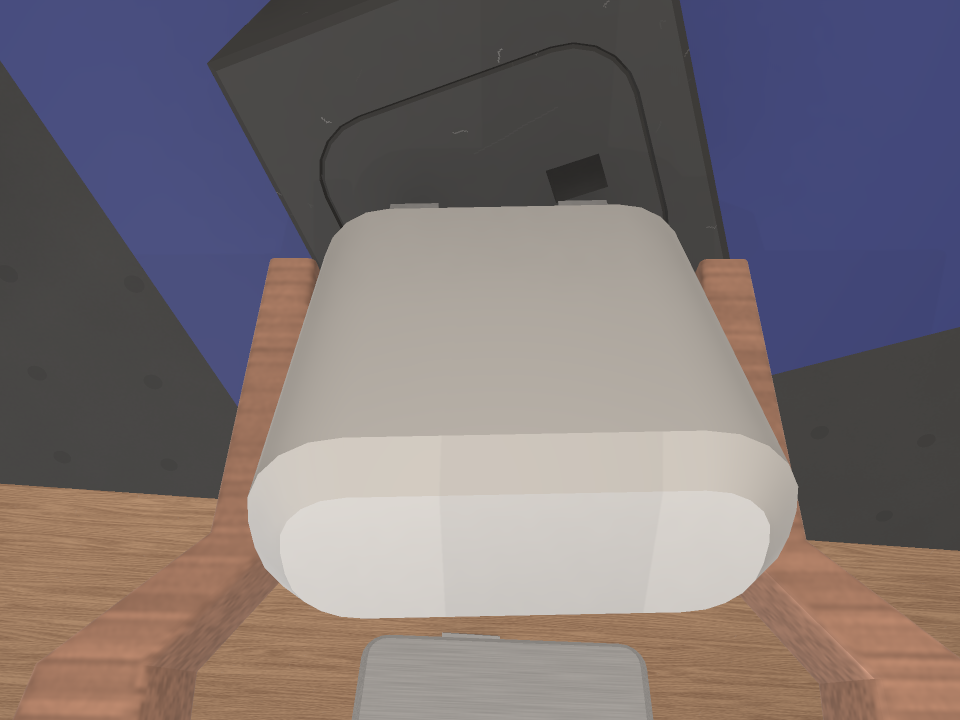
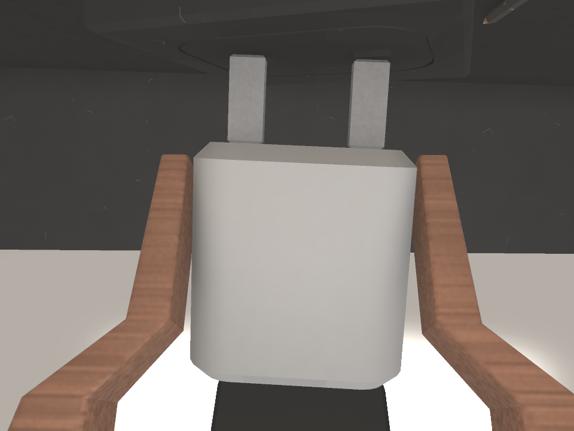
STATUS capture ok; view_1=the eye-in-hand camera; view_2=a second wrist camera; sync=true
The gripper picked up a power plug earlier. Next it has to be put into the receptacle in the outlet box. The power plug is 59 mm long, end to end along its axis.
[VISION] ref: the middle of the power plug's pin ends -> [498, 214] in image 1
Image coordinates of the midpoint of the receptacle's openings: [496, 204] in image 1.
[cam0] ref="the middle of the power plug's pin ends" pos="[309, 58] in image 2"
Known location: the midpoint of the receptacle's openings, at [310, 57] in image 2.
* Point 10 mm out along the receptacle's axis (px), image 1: [497, 239]
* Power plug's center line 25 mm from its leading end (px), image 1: [505, 311]
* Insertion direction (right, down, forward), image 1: [0.01, -0.59, 0.81]
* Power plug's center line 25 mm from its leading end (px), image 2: [302, 196]
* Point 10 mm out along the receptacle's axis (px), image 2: [309, 113]
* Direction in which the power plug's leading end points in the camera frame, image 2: [0.04, -0.99, -0.14]
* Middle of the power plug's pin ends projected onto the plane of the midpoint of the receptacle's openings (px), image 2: [309, 55]
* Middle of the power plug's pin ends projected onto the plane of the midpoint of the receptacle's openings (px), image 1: [498, 212]
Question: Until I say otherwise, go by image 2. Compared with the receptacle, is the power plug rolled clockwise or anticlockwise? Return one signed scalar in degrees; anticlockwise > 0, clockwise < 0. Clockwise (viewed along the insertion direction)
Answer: -18.8
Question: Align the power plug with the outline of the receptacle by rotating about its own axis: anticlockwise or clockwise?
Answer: Anticlockwise
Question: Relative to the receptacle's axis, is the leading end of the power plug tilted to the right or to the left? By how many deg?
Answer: 1.4 degrees right
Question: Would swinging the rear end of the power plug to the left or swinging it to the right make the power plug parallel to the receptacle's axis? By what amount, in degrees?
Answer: 1.4 degrees right
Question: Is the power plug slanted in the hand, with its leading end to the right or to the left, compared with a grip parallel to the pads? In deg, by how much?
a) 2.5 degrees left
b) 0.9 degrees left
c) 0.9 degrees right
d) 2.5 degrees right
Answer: d
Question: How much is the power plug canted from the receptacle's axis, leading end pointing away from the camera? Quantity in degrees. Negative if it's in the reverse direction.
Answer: -1.4
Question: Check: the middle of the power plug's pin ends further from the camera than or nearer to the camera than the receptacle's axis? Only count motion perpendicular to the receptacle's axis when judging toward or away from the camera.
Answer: Nearer
